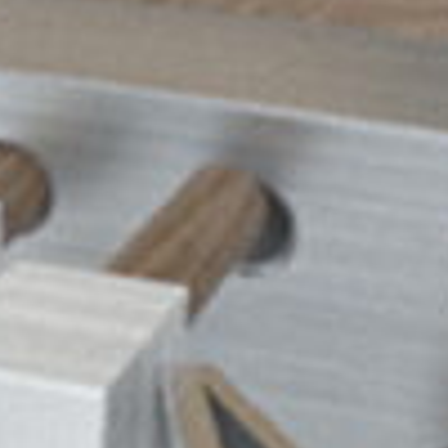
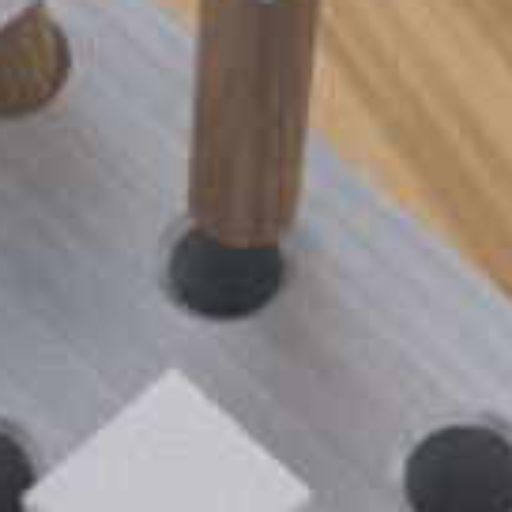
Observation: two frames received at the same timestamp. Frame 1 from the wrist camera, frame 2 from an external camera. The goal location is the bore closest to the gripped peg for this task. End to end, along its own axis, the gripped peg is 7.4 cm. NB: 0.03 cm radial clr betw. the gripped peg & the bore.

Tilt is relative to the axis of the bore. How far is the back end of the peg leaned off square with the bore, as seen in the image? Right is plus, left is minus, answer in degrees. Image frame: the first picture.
2°
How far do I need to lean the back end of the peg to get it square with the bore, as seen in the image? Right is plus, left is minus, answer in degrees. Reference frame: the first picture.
-2°
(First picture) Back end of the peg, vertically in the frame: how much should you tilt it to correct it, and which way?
7°, down
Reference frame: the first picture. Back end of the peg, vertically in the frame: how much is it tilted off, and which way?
7°, up
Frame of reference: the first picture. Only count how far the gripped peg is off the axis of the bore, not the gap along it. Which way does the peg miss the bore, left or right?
left
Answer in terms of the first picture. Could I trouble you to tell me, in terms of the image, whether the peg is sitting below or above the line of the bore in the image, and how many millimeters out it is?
Above, 4.6 mm
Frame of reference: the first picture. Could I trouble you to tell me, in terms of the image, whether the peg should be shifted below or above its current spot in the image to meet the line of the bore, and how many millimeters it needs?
Below, 4.6 mm
